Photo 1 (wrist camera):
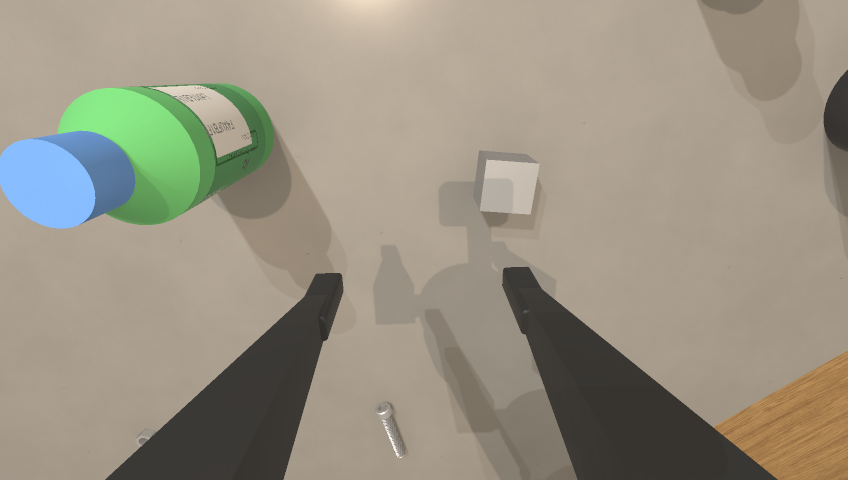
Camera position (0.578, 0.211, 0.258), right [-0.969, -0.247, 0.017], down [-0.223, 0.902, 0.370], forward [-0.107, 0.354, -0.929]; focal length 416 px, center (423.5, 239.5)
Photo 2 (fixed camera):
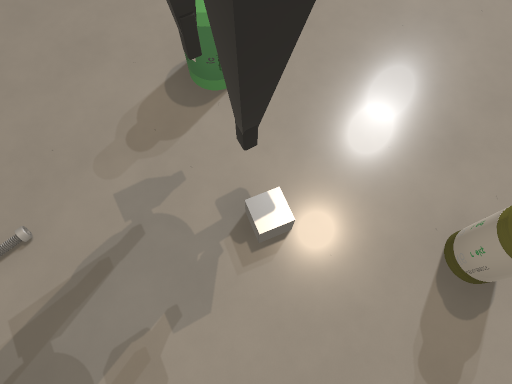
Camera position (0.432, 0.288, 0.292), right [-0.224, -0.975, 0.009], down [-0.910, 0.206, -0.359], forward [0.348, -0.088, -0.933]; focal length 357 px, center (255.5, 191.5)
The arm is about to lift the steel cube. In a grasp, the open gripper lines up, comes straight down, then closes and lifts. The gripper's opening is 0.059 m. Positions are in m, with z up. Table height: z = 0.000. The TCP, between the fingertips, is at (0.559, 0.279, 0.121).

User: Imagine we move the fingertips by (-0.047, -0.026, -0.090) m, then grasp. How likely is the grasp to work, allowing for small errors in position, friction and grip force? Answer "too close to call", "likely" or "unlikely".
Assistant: too close to call
